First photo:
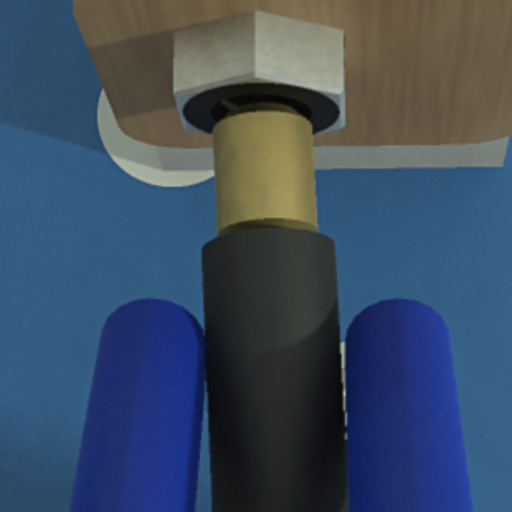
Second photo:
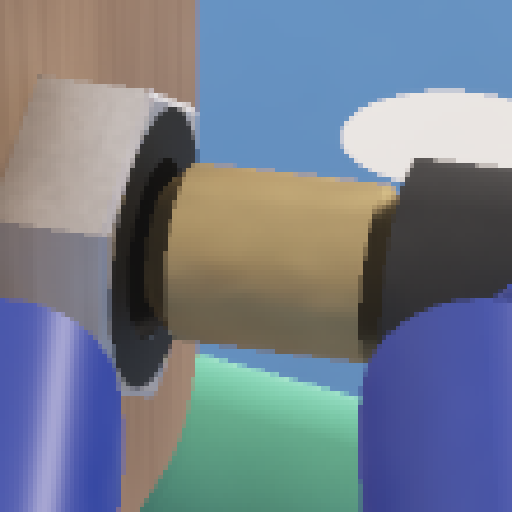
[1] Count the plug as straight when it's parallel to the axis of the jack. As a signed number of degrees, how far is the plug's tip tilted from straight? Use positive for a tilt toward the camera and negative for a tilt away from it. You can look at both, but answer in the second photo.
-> +3°
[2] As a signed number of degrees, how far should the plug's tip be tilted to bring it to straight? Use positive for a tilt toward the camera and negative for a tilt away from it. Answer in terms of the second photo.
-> -3°
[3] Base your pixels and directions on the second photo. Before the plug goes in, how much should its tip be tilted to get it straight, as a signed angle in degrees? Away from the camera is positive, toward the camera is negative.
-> +3°
